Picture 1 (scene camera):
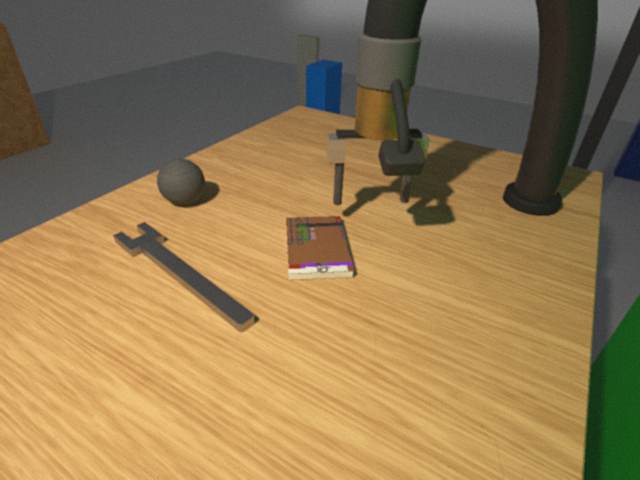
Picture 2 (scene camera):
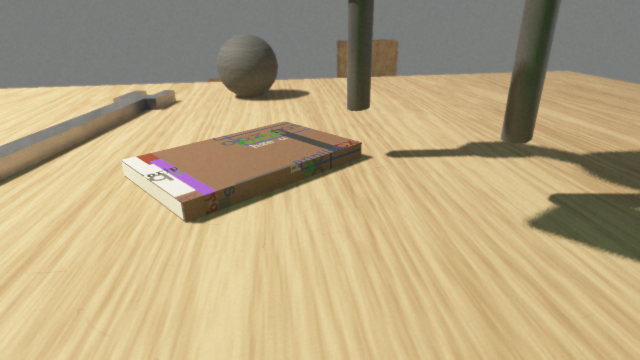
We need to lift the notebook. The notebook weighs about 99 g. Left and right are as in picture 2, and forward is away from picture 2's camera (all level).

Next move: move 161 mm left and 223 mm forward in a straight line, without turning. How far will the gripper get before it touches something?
About 227 mm
